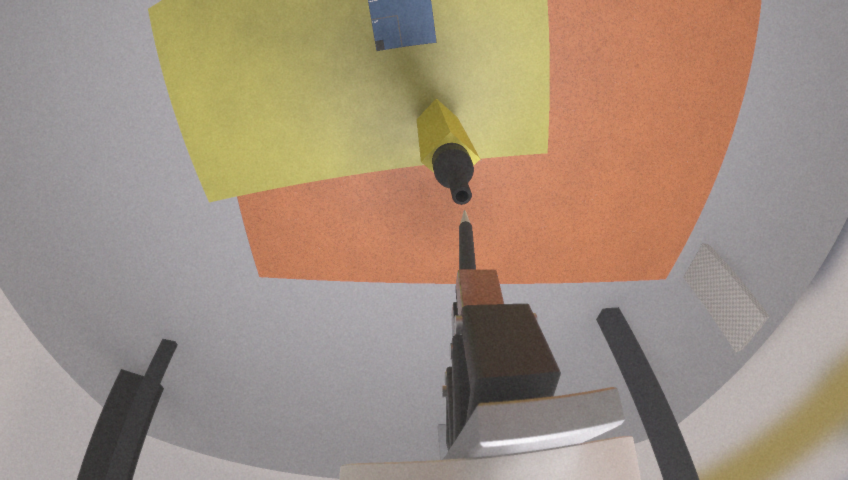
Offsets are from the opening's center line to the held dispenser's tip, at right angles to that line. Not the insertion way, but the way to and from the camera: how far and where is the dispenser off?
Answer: 3.5 mm too far from the camera
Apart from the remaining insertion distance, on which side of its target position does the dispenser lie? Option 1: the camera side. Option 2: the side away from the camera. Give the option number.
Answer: 2
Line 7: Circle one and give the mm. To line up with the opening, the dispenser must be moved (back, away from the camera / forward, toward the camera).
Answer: Forward, toward the camera, 3.5 mm
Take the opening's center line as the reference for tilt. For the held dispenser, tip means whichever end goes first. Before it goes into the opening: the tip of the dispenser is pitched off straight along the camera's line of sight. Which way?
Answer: Away from the lens
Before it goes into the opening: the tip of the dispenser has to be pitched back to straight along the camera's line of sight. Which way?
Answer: Toward the lens
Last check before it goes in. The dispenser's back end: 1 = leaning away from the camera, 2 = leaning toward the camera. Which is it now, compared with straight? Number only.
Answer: 2
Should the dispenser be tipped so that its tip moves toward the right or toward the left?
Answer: Its tip should move toward the left.
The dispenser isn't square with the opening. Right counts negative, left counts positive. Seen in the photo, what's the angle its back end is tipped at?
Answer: 5°
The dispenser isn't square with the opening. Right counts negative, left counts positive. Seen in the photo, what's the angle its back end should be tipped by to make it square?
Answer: -5°
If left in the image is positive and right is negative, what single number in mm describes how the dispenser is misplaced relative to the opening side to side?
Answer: +1.0 mm
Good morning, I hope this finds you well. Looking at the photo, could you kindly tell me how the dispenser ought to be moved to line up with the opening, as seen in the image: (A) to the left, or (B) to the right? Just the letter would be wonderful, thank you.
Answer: B
